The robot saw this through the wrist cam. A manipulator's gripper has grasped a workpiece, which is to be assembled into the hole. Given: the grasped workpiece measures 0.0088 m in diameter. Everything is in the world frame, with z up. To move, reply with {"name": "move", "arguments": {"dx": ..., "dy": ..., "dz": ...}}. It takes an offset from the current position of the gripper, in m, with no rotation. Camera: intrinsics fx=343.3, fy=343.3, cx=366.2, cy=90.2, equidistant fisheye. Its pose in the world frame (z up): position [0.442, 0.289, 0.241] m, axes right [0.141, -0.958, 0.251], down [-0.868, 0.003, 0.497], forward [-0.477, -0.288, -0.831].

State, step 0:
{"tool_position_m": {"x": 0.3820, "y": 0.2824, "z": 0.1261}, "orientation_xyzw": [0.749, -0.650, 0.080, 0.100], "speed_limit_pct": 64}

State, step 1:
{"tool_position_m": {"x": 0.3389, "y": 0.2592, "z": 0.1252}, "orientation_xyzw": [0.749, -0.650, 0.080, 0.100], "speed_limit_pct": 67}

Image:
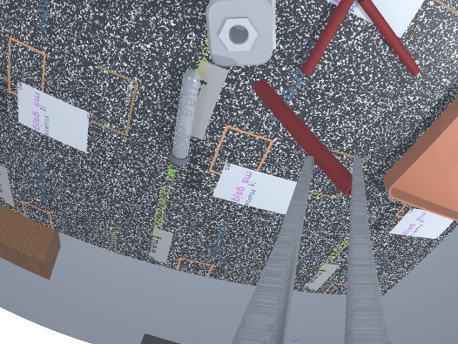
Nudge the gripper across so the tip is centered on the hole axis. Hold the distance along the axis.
{"name": "move", "arguments": {"dx": 0.0243, "dy": 0.0132, "dz": 0.0000}}
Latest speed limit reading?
67%
